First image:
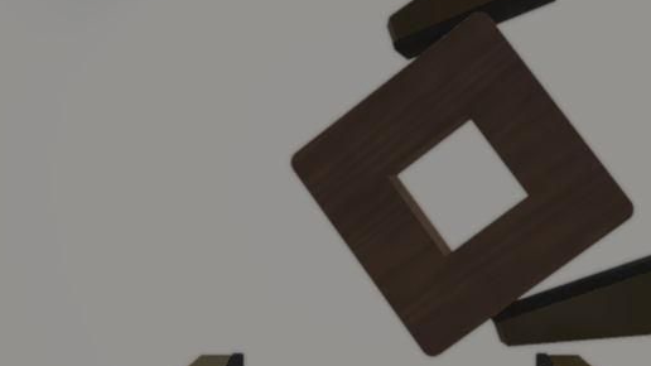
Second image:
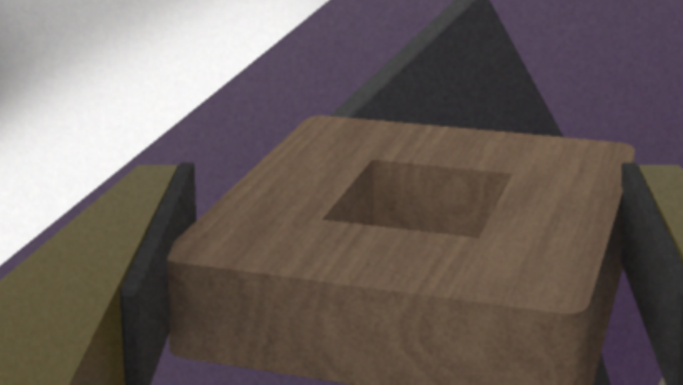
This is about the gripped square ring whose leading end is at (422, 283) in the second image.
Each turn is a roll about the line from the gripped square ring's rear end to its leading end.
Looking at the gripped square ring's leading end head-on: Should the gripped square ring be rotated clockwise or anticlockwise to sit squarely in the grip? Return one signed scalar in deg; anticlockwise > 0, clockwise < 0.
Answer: -17

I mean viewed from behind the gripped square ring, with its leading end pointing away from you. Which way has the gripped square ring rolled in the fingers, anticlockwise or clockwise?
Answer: Clockwise

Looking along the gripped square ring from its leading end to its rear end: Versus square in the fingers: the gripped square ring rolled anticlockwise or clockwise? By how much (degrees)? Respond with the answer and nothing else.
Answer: Anticlockwise, 17 degrees

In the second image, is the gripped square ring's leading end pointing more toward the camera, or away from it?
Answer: Away

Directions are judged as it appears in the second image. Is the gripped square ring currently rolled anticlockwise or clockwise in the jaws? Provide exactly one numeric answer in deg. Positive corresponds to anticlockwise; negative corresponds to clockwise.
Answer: -17
